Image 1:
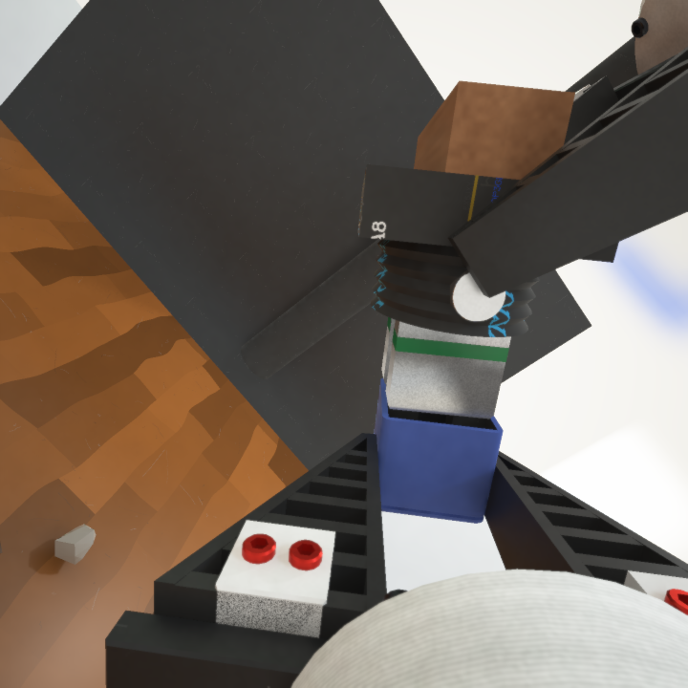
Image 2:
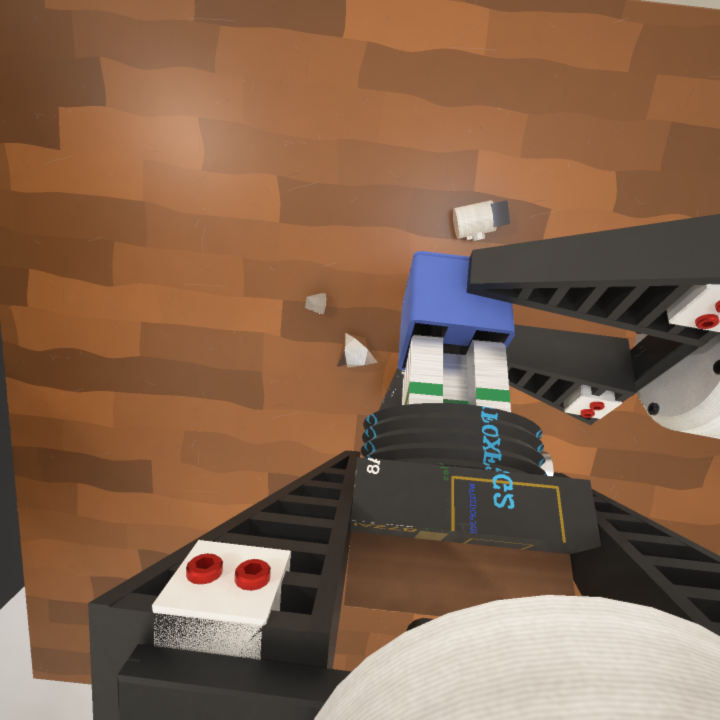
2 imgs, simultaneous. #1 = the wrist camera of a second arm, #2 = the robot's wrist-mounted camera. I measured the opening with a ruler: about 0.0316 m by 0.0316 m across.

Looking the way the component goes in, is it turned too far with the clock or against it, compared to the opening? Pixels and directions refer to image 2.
Against it
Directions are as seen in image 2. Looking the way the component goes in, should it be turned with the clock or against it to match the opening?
With it
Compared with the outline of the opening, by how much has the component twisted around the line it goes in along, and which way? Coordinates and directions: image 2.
Anticlockwise, 3°.
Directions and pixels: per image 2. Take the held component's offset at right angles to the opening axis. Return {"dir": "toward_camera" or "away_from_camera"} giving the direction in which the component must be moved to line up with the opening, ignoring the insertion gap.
{"dir": "toward_camera"}
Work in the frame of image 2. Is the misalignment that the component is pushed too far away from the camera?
Yes
